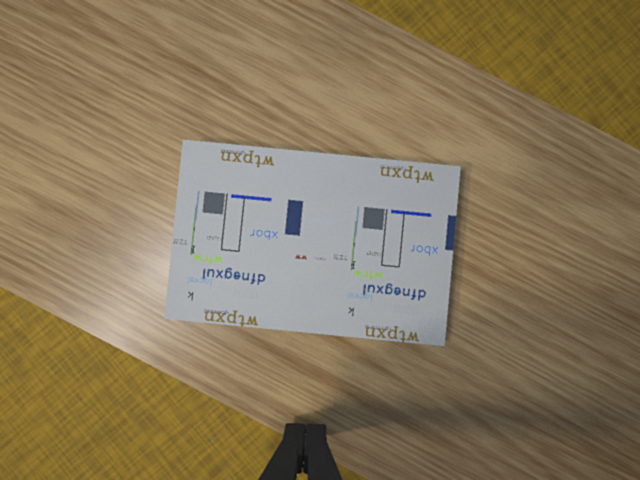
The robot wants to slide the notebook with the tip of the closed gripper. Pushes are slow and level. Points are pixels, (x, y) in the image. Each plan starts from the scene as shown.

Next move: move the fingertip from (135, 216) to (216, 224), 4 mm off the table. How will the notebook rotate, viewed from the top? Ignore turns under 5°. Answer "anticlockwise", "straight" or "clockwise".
straight

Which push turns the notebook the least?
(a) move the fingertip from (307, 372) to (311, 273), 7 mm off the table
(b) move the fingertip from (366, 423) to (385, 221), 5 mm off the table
(a)

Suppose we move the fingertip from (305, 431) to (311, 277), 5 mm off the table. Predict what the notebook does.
It slides along with almost no turn.

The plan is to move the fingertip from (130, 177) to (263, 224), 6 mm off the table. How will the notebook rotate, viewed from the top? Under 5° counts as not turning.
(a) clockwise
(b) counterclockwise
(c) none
c

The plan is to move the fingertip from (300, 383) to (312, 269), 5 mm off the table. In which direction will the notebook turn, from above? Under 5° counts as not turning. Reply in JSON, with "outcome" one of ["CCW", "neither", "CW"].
{"outcome": "neither"}

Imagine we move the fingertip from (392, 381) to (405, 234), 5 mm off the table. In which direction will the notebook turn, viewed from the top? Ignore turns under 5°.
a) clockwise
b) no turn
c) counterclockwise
c

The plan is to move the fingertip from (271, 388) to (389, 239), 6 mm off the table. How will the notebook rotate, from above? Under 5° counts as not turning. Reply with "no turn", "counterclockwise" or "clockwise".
counterclockwise

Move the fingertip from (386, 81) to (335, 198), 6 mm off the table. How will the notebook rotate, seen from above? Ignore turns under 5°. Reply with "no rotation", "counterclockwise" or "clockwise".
no rotation

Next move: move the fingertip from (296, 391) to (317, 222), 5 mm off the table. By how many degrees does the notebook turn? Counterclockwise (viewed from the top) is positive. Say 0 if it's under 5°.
0

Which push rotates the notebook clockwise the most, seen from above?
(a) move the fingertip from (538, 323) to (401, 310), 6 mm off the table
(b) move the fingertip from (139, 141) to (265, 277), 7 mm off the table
(a)
